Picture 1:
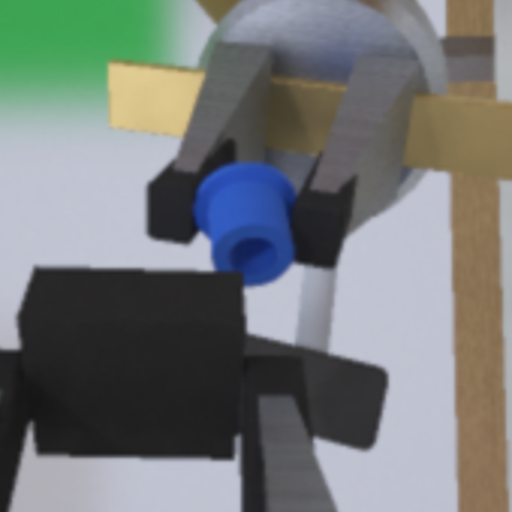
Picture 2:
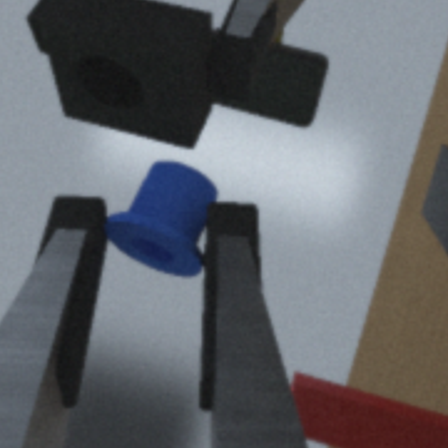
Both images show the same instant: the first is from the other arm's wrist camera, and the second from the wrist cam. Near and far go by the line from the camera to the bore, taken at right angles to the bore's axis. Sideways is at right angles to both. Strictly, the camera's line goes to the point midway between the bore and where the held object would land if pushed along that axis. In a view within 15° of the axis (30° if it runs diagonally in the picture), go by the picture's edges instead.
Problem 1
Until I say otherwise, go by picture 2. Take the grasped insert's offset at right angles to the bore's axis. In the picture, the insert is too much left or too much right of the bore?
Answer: Too much right
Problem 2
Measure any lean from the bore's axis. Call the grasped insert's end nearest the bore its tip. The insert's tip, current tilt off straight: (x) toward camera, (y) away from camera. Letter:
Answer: x
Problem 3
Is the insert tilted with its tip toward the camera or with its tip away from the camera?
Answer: It's tilted 7° with its tip toward the camera.
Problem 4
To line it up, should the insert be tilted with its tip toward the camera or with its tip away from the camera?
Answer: Tilt it 7° with its tip away from the camera.
